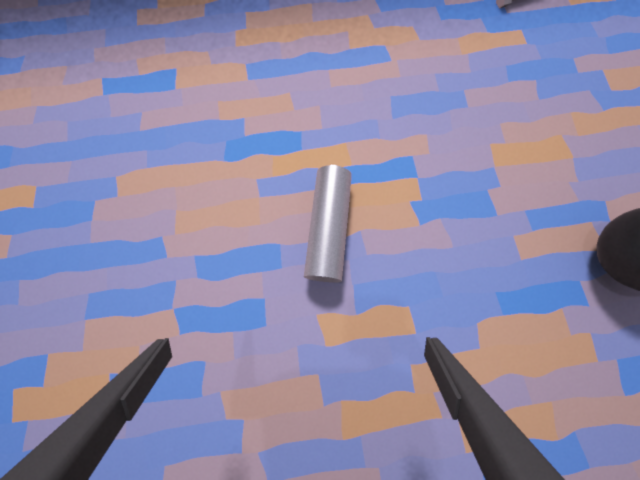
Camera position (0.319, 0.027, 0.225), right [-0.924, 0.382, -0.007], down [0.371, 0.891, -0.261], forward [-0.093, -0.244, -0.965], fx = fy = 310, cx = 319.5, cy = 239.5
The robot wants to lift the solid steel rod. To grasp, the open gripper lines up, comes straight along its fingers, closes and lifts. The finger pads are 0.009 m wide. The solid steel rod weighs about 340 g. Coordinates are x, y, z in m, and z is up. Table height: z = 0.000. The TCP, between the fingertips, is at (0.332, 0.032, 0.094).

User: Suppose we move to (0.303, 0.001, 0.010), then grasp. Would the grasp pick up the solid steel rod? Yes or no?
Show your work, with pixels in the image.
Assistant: Open fingertips: (257, 278) and (403, 277)
Their height above the table: 0.010 m
Way in: clear.
The fingers overlap it by 0.010 m from their tips.
Width at the pads: 0.026 m
Once gripped, the pads press on it head-on.
Weight: about 340 g
Center of mass: (328, 224)
The pads can hold that.
Answer: Yes

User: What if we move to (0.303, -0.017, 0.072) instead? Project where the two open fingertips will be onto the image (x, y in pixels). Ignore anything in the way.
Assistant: (221, 230) and (418, 228)

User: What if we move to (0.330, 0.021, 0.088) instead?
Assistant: (176, 319) and (413, 318)

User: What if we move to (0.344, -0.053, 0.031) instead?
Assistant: (164, 223) and (318, 222)

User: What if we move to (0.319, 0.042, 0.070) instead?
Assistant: (228, 354) and (444, 353)

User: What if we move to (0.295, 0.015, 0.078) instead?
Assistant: (253, 280) and (468, 279)

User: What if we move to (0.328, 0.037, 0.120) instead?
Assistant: (148, 364) and (468, 362)
